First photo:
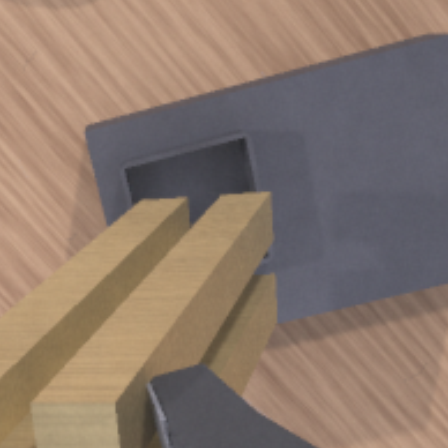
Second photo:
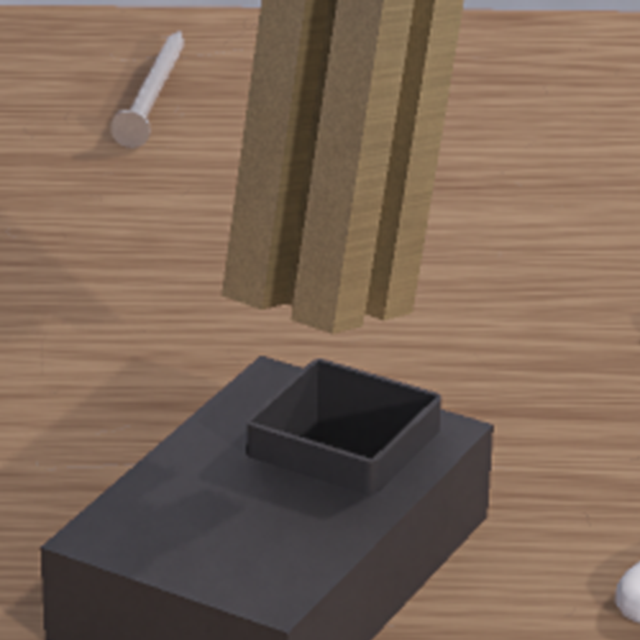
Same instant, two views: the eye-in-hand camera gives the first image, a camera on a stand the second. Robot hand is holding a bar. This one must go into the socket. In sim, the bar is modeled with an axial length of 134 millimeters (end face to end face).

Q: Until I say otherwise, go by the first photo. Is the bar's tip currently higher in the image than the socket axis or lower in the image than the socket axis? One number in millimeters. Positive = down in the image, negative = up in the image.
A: 7.4

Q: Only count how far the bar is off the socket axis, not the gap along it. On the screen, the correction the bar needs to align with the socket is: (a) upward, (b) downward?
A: (a) upward

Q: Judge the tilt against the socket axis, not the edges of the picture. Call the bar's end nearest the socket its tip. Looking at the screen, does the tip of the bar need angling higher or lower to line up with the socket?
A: Lower

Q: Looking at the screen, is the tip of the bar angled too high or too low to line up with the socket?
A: Too high

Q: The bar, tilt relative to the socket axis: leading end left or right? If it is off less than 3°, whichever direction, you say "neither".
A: right

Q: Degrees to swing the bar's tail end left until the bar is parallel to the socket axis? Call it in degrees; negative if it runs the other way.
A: -15

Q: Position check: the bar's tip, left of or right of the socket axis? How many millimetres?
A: 1.6 mm right

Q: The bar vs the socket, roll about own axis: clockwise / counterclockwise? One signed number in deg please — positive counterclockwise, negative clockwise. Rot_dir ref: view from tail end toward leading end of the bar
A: -8

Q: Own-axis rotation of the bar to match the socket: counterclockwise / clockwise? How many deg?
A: 8° counterclockwise
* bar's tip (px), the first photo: x=209, y=260
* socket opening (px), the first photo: x=197, y=213
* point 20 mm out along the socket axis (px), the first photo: x=202, y=225
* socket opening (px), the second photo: x=344, y=408
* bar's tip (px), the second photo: x=317, y=304
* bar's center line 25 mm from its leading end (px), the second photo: x=334, y=192
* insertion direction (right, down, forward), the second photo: [0.02, 0.80, 0.61]
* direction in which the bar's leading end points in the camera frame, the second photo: [-0.12, 0.91, 0.41]
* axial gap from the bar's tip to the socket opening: 23.8 mm
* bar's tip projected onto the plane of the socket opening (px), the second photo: x=315, y=398
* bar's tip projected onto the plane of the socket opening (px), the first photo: x=202, y=243

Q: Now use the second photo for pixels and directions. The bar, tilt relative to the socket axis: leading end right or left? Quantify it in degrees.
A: 7° left
